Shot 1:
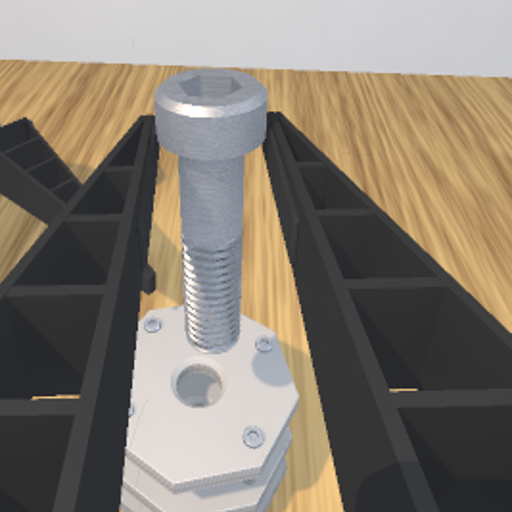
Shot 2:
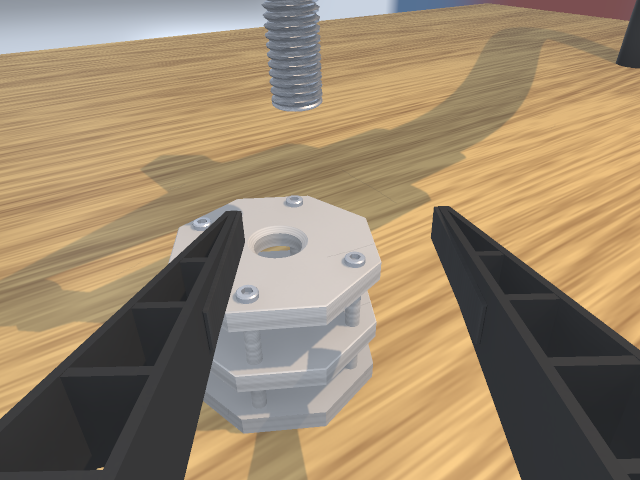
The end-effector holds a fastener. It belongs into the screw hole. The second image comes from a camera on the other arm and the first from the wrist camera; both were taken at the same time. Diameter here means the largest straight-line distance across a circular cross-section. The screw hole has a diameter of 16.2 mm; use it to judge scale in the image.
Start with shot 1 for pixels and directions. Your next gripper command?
Swing the fastener's upper end 3 deg closer to the camera, pivoting on its tip. Move the fastener 4.3 mm left and 12.8 mm farther from the camera. Then guide it straight in.
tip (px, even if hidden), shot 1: (212,333)
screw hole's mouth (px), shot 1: (198,380)
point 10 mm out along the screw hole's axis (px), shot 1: (198,363)
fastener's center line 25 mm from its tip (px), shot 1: (212,267)
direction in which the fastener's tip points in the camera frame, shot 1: [0.02, 0.87, 0.49]
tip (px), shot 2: (297,103)
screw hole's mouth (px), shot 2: (277,240)
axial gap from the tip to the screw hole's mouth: 42.6 mm
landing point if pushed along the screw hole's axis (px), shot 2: (300,223)
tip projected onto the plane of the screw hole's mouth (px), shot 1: (210,416)
